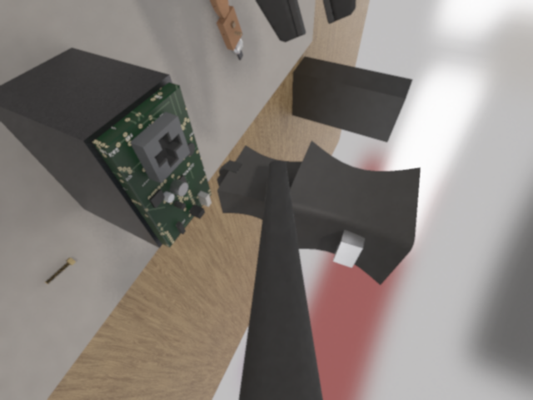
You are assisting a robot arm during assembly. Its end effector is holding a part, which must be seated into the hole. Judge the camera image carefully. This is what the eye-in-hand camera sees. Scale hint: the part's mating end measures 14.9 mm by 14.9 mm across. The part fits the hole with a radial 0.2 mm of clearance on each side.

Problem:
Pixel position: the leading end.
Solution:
[221, 174]

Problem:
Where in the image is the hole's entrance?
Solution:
[169, 150]

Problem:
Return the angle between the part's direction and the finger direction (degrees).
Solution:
70

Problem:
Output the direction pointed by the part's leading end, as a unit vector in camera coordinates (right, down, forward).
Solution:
[-0.93, -0.28, 0.23]

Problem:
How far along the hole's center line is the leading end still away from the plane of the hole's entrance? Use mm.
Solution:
28.2 mm

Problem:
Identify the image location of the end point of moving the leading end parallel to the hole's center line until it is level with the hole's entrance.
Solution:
[166, 153]

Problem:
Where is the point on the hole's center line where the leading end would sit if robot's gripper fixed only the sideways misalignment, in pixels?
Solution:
[223, 171]

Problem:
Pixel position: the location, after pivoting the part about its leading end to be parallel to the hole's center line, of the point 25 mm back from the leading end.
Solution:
[277, 196]

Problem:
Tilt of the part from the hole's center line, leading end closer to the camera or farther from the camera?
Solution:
Closer

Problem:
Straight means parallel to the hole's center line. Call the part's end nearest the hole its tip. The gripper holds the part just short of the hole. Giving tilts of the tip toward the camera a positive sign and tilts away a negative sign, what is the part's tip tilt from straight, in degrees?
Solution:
+4°

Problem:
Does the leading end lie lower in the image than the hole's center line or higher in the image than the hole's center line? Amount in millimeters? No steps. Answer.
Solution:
1.8 mm lower

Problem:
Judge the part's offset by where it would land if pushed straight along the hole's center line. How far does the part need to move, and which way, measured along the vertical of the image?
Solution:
1.8 mm toward the top

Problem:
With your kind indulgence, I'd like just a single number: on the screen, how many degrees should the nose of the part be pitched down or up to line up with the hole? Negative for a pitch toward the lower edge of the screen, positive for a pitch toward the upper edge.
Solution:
+4°

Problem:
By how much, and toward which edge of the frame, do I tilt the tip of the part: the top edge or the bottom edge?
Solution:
4° toward the top edge

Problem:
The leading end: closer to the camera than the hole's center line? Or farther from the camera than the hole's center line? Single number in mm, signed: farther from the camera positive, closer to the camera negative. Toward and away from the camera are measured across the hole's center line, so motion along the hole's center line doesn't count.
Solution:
-1.1

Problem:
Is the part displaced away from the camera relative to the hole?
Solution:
No
